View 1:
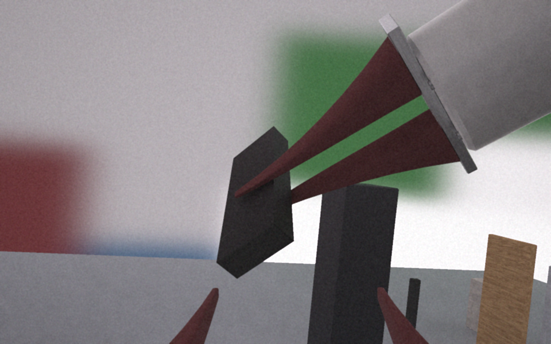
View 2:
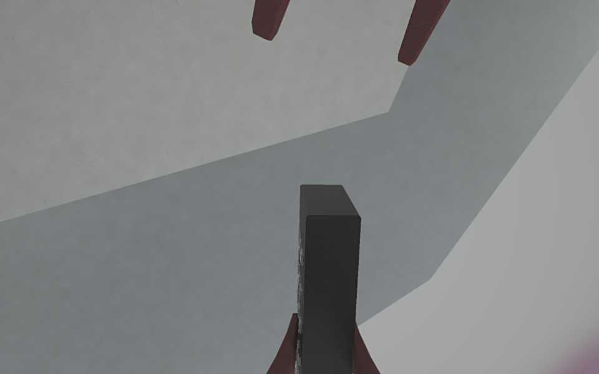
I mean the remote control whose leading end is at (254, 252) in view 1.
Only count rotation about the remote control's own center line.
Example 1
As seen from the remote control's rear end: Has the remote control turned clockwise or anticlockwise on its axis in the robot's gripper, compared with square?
clockwise

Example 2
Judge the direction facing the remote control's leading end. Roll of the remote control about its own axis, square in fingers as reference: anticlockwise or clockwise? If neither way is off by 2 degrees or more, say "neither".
anticlockwise

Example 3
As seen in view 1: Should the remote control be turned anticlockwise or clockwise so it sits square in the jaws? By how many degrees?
5 degrees clockwise

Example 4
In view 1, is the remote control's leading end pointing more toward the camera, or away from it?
toward

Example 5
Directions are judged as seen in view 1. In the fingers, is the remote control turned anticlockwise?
yes
